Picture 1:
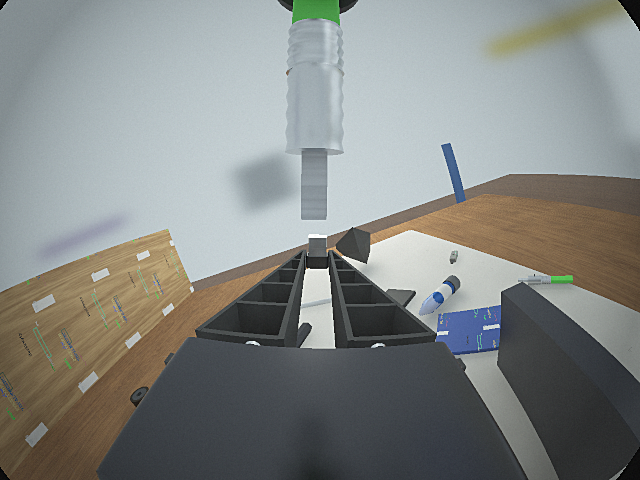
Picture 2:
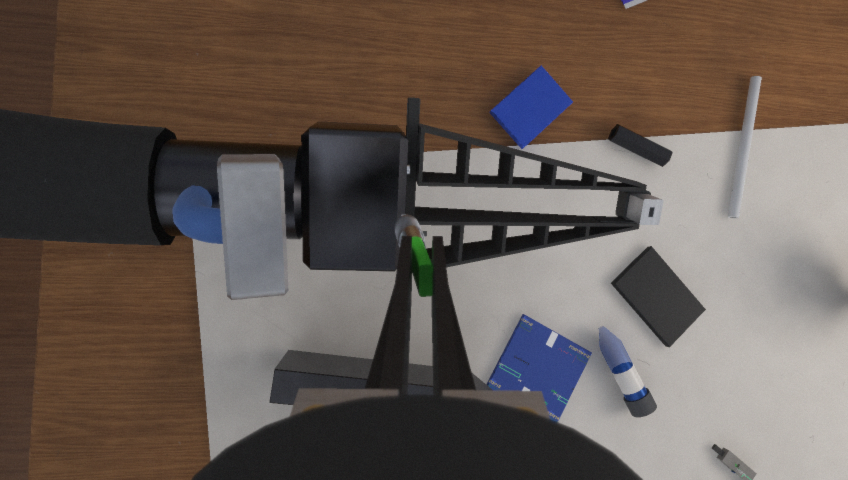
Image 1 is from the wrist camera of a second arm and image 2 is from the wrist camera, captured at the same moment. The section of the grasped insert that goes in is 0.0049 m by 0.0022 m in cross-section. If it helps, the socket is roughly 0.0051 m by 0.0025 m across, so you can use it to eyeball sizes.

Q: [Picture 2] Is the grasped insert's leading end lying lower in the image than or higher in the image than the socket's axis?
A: higher
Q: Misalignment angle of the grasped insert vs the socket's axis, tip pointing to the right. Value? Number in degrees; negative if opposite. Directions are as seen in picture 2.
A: 0
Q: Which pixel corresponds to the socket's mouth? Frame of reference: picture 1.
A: (317, 236)
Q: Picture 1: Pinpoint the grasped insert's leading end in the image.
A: (313, 219)
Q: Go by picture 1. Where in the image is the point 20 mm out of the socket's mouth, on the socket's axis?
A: (318, 209)
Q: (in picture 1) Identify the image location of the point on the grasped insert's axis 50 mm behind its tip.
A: (316, 7)
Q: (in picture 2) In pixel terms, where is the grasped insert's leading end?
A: (404, 220)
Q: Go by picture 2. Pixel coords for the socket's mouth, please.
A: (651, 212)
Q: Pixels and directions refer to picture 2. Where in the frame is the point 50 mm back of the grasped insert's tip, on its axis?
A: (417, 257)
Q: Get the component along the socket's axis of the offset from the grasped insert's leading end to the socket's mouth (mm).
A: 30 mm
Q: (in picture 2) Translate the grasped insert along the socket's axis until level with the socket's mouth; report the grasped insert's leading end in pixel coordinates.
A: (398, 204)
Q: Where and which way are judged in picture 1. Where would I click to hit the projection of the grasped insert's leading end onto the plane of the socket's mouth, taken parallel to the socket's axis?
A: (312, 346)
